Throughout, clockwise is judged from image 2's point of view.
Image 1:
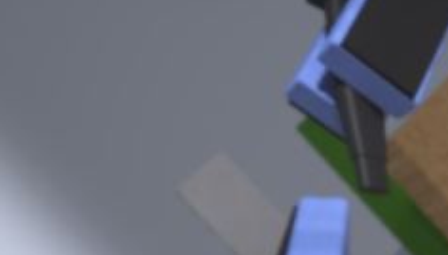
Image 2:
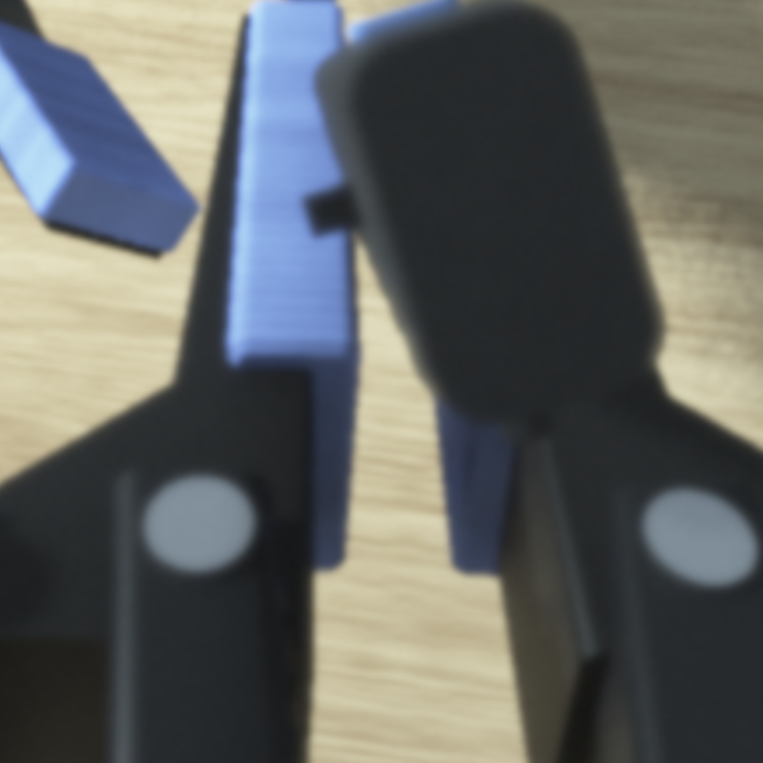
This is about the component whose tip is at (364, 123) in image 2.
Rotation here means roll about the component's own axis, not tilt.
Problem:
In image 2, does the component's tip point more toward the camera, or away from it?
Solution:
Away
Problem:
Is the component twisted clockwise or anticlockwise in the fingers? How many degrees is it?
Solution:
Anticlockwise, 18 degrees
